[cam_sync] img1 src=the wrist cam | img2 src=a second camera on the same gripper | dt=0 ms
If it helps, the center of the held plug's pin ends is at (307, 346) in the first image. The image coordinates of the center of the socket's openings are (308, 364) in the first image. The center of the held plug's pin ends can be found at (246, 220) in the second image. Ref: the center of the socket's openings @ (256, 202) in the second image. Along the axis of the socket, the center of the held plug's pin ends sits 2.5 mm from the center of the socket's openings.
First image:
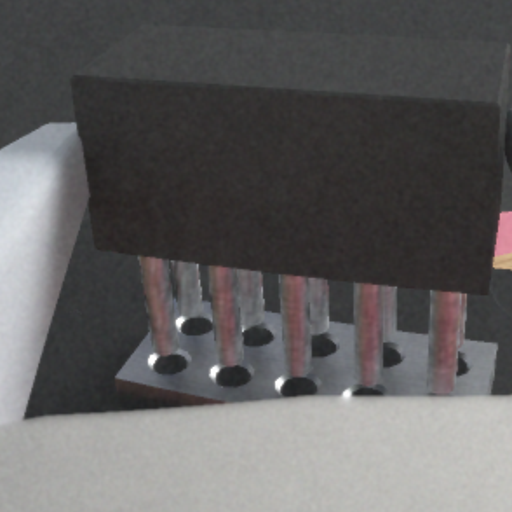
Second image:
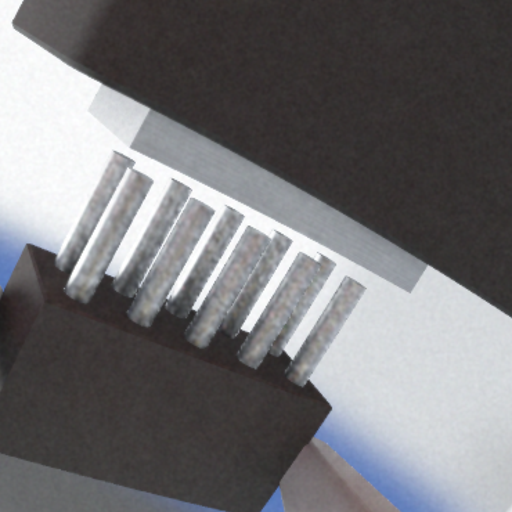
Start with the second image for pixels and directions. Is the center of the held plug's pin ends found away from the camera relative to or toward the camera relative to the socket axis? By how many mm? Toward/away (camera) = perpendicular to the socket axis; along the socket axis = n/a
Away, 0.1 mm

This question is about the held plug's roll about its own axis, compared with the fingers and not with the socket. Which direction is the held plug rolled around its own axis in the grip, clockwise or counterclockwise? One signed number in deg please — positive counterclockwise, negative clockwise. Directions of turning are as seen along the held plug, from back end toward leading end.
-16

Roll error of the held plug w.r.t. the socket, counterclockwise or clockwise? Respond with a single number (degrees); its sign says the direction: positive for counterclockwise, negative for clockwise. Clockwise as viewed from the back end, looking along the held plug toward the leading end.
3
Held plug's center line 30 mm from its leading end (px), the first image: (297, 104)
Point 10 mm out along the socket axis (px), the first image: (305, 293)
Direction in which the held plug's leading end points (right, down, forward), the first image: [0.03, 0.93, 0.37]
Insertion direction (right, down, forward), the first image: [0.03, 0.93, 0.37]
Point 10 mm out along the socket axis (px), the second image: (215, 273)
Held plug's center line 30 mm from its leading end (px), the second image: (129, 420)
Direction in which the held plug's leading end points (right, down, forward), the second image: [0.48, -0.82, -0.31]
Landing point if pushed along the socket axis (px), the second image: (257, 202)
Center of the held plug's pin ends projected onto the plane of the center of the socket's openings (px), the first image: (308, 363)
